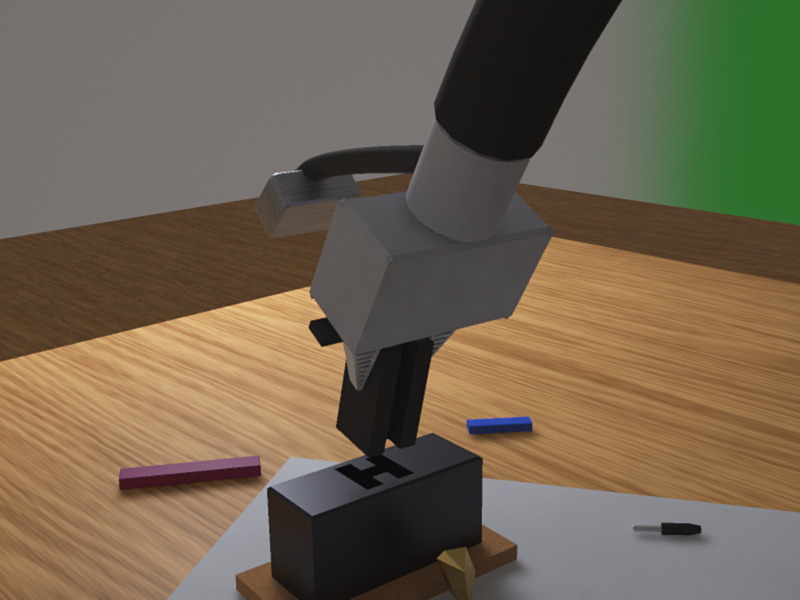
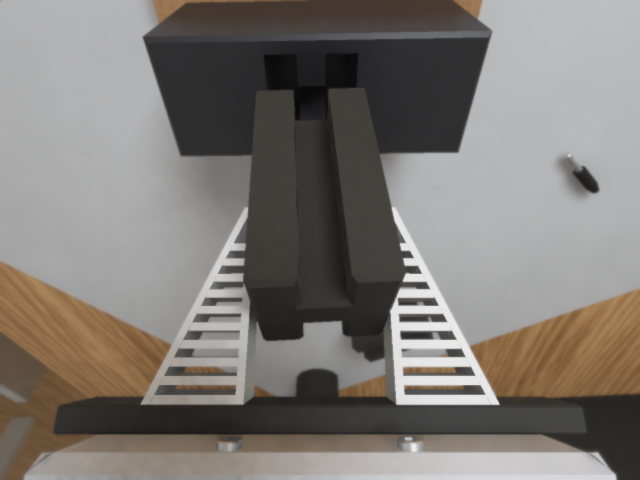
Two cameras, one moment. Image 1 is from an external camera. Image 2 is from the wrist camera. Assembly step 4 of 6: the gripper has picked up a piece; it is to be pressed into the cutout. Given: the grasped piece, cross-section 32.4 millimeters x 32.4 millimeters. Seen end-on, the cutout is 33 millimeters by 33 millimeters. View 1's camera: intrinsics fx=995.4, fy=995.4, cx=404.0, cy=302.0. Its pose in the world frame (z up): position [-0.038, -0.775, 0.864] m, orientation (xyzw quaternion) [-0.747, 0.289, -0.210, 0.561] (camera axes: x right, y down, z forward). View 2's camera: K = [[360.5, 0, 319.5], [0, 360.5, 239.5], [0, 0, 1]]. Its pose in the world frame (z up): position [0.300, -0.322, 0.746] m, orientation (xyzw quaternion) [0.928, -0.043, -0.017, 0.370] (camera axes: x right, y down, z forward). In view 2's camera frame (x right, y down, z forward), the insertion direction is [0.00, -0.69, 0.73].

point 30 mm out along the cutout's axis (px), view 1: x=373, y=422

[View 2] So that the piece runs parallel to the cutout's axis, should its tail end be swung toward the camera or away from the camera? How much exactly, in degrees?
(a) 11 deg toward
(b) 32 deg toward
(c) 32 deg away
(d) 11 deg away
a
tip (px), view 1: x=375, y=437
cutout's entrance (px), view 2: x=312, y=101
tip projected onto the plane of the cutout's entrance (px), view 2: x=312, y=105

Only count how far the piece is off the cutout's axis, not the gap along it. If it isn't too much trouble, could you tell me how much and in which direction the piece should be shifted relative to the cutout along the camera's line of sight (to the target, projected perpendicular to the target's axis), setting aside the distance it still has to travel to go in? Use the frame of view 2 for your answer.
1.6 mm toward the camera

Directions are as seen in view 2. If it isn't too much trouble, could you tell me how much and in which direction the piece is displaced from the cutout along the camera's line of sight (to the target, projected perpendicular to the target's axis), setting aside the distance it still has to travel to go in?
1.6 mm away from the camera
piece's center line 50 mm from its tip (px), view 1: x=388, y=359

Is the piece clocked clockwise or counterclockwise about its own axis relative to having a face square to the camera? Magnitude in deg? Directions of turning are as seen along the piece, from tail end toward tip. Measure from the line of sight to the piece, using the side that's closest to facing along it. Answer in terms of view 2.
clockwise, 3 deg
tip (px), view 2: x=311, y=131
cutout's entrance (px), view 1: x=374, y=471
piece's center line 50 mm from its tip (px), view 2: x=320, y=255
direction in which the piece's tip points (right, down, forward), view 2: [-0.06, -0.82, 0.58]

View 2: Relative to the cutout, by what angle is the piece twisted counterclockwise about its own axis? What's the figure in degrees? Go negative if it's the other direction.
-1
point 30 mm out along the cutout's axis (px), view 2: x=310, y=139
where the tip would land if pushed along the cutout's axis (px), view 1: x=375, y=472
